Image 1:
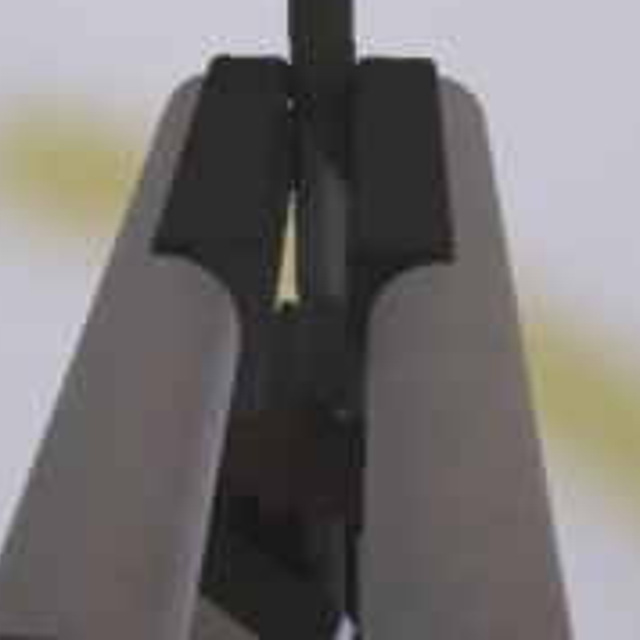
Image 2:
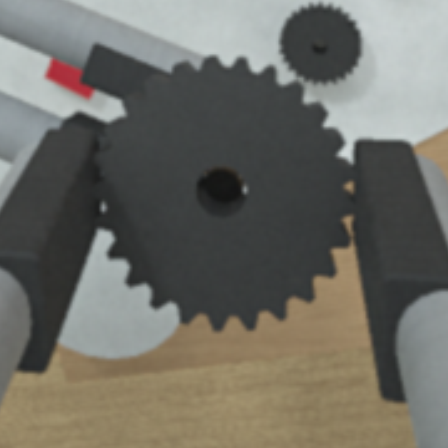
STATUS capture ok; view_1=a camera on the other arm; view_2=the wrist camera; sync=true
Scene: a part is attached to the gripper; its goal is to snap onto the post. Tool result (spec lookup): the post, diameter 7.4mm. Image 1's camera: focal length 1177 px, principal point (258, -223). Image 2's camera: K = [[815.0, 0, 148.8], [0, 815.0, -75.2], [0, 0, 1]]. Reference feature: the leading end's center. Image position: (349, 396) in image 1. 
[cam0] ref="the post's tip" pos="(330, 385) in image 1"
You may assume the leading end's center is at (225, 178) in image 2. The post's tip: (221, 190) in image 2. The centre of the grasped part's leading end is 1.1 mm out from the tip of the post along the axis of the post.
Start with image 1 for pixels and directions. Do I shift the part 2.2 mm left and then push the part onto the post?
Yes. It's already straight, so go ahead.

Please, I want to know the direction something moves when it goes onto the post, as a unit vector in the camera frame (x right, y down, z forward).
[-0.03, -0.99, -0.16]

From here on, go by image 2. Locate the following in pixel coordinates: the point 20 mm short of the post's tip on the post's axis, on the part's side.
(213, 216)

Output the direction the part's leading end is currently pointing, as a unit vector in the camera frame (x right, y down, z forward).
[0.15, 0.13, 0.98]

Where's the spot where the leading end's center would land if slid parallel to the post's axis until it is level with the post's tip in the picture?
(225, 177)

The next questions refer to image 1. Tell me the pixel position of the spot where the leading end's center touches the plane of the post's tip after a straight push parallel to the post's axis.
(349, 387)

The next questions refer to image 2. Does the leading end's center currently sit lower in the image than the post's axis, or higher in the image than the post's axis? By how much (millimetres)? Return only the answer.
Higher, 2.1 mm

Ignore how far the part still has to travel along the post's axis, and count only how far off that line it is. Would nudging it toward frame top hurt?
Yes

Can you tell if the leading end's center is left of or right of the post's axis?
Right

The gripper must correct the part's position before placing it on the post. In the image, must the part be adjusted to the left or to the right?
To the left
